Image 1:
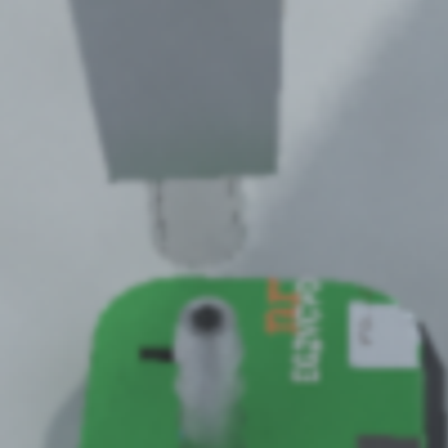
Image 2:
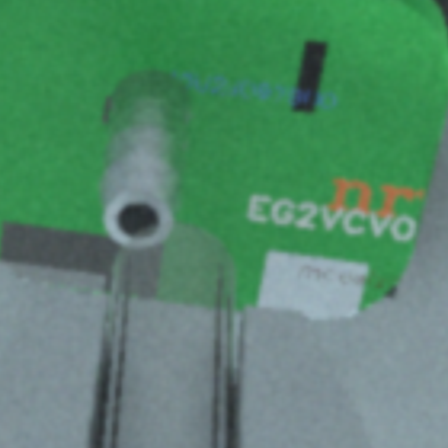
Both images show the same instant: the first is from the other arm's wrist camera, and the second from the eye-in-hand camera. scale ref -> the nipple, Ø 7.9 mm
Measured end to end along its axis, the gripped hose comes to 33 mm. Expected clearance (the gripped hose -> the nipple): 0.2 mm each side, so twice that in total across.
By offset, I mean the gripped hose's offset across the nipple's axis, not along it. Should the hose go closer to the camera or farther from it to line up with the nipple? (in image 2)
Farther
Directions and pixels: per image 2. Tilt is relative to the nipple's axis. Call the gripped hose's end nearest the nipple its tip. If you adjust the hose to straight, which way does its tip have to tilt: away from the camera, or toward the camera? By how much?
Toward the camera, 2 degrees
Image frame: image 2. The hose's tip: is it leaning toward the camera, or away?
away
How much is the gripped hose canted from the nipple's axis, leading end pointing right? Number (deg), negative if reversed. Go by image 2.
-1
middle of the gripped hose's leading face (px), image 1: (198, 237)
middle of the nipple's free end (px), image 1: (207, 317)
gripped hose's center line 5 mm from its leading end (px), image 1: (195, 201)
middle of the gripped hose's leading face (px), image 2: (174, 271)
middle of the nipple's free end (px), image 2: (138, 220)
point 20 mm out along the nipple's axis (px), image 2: (123, 356)
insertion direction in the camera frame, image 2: [0.05, -0.57, 0.82]
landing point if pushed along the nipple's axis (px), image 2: (179, 217)
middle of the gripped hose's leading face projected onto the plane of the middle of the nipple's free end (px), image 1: (200, 294)
